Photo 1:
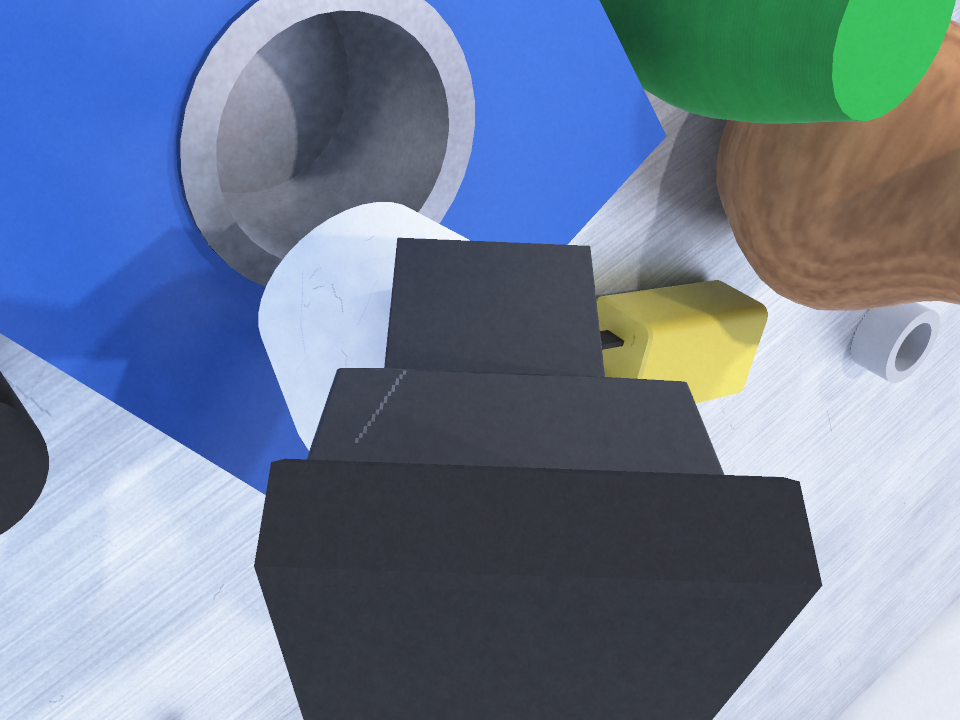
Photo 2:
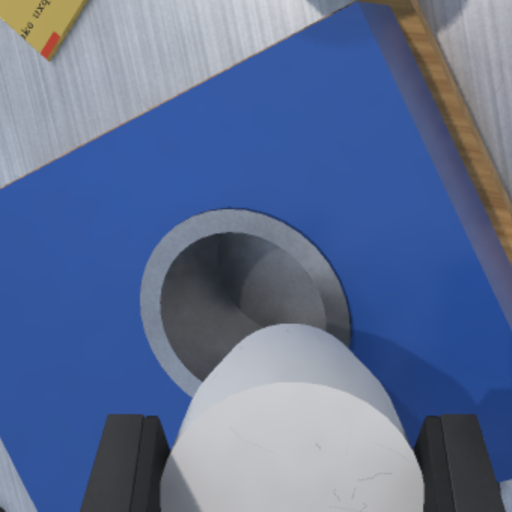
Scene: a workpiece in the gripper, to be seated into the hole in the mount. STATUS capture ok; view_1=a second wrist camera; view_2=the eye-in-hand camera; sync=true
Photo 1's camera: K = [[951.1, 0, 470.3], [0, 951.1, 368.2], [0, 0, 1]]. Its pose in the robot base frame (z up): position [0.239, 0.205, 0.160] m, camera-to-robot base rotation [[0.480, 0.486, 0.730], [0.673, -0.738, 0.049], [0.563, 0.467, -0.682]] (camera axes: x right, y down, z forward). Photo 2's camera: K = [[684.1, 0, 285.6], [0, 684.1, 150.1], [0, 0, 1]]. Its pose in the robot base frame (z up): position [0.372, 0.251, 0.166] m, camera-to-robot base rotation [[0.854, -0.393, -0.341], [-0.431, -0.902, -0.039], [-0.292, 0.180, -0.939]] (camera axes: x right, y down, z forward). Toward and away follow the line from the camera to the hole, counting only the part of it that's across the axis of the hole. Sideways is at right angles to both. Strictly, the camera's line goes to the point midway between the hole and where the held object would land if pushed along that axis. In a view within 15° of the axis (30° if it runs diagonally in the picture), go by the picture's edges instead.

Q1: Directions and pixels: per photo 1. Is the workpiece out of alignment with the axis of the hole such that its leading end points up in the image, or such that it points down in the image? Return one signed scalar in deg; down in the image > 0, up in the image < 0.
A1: -8
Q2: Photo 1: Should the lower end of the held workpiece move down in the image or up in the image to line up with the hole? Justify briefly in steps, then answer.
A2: Leading end at (347, 285), hole at (340, 146)
Gap along the axis ≈ 10.4 mm
Pushed straight in, it lands at (311, 254)
Its miss has a component of 104.2 px down in the image
Scale that way ≈ 7.5 px/mm
Offset = 104.2 / 7.5 = 13.9 mm
So: Up
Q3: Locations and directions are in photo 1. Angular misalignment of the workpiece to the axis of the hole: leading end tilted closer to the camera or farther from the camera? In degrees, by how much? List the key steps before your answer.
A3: Leading end at (347, 285)
10 mm back along its center line: (391, 334)
If it were straight, that would be at (386, 318)
The difference has a component of 16.1 px farther from the camera
At about 6.14 px/mm, that's 16.1 / 6.14 = 2.6 mm
Its tail end leans asin(2.6 / 10) = 15° that way, so its leading end points closer to the camera
So: 15° closer
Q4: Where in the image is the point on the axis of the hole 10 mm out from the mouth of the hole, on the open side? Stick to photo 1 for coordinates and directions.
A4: (378, 171)
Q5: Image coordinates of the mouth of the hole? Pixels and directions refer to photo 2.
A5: (240, 317)
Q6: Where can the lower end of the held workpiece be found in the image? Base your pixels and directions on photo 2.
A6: (290, 393)
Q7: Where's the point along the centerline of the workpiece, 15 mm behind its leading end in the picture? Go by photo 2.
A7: (291, 443)
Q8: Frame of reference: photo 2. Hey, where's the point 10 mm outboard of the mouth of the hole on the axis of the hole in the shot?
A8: (220, 340)
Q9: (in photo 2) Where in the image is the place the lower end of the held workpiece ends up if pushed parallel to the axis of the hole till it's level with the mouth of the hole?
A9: (306, 365)
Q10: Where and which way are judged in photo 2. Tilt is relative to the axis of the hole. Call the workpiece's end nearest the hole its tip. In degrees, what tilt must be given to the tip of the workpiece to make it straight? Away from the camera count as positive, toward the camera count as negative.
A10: -11°
